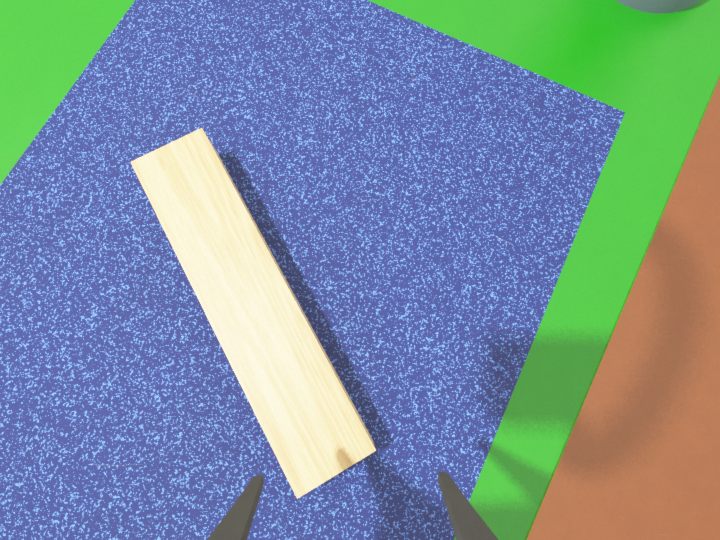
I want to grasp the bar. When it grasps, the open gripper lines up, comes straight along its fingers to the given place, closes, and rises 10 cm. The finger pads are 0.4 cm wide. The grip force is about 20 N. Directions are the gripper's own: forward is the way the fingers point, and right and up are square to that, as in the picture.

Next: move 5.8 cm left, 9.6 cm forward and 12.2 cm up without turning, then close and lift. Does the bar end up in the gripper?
No

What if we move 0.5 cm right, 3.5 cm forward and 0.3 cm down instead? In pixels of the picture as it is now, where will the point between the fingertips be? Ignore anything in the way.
(362, 432)

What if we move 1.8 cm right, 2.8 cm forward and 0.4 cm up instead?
(395, 425)

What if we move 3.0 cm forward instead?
(350, 431)

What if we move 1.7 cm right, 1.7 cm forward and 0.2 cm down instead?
(396, 454)
